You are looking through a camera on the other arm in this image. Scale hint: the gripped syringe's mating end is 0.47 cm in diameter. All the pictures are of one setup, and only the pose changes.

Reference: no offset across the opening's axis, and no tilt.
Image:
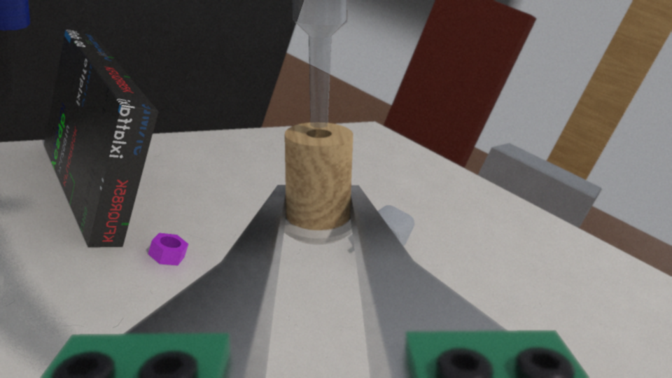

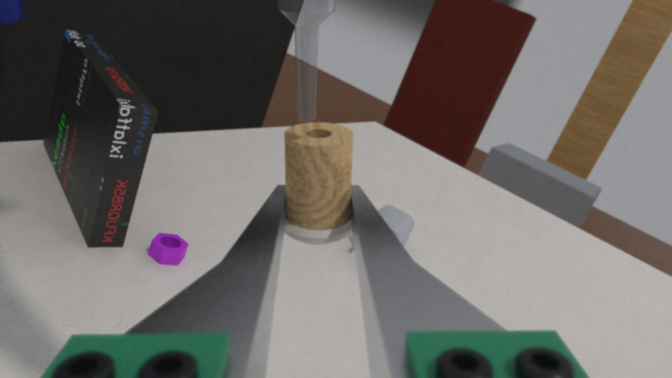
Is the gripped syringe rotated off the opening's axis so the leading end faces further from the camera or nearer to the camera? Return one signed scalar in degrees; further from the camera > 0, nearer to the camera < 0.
0
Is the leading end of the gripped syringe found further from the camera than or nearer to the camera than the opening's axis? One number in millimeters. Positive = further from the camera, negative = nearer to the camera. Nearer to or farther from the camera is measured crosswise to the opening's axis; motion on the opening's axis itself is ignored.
-4.4
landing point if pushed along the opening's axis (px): x=306, y=140
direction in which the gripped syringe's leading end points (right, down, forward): [-0.03, 0.90, 0.44]

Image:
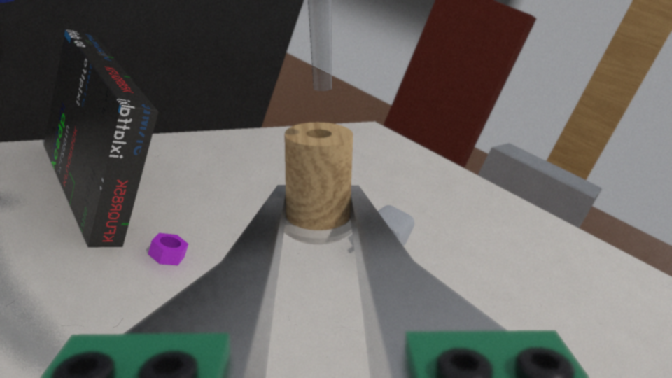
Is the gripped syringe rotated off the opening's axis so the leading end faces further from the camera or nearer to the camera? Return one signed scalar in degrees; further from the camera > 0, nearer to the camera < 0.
-1
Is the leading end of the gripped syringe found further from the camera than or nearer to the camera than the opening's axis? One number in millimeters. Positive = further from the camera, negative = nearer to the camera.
-3.7
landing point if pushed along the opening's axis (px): x=321, y=139
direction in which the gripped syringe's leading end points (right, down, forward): [0.02, 0.90, 0.43]

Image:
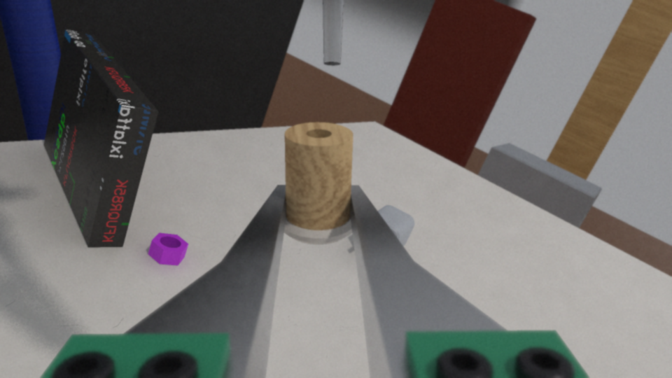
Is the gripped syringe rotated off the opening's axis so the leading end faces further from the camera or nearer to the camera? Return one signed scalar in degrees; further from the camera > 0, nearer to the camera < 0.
0
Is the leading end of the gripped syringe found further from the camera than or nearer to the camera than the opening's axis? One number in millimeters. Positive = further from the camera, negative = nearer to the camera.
6.2
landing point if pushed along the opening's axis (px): x=330, y=124
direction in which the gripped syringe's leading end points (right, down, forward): [-0.02, 0.90, 0.44]

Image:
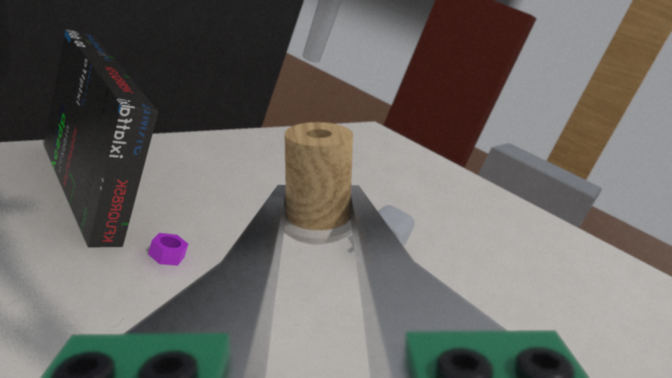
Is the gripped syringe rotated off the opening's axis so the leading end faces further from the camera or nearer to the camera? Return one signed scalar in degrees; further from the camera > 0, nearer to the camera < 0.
10
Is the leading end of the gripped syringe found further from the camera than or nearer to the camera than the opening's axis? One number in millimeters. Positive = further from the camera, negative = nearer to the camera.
1.4
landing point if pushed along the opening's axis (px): x=310, y=131
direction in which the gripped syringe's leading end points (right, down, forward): [-0.33, 0.77, 0.54]

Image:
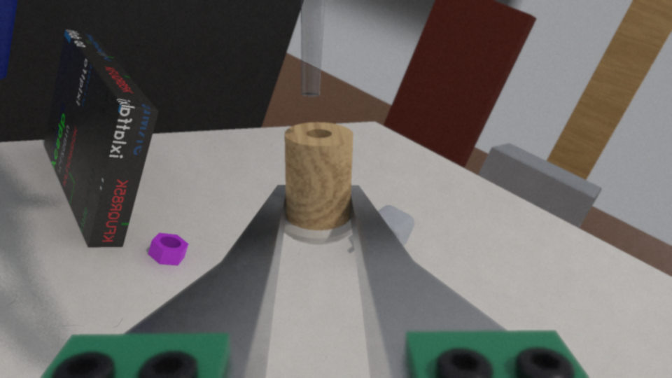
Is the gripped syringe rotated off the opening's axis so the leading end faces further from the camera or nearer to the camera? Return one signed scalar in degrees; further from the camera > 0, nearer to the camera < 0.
-2
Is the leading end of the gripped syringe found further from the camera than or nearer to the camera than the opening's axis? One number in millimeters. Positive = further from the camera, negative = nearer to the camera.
-2.6
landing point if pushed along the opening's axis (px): x=310, y=137
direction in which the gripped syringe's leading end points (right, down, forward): [-0.05, 0.91, 0.41]

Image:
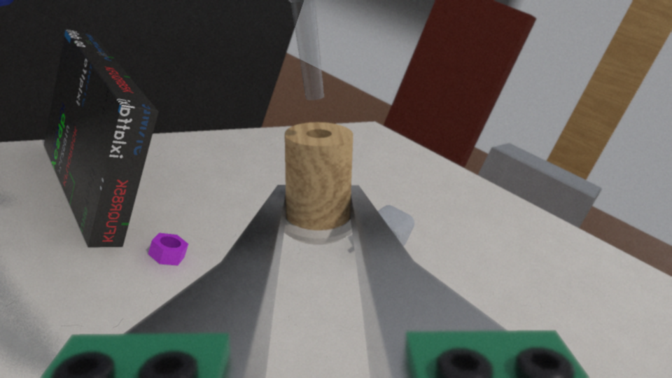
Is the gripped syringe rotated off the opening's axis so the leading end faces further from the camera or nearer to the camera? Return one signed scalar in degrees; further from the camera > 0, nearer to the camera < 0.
-1
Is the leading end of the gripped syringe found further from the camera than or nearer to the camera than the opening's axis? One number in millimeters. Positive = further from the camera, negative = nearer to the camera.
-3.5
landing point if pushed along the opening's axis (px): x=314, y=139
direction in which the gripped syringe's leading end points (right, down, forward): [0.10, 0.90, 0.42]

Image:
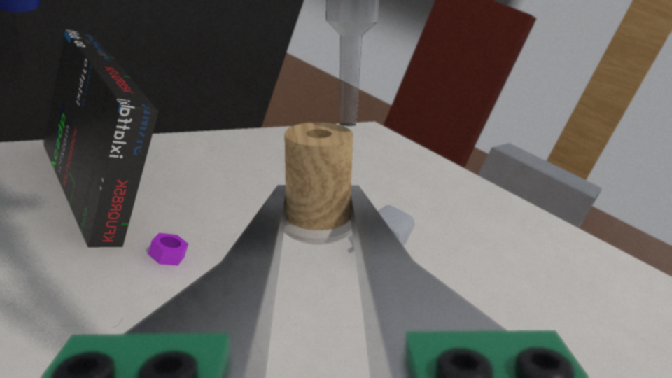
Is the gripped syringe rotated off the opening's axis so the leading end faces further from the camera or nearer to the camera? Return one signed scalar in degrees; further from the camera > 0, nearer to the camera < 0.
-6
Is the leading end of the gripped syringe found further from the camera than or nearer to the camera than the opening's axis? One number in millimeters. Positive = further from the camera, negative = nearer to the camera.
2.8
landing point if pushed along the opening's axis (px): x=347, y=130
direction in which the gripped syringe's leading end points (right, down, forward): [-0.03, 0.94, 0.34]
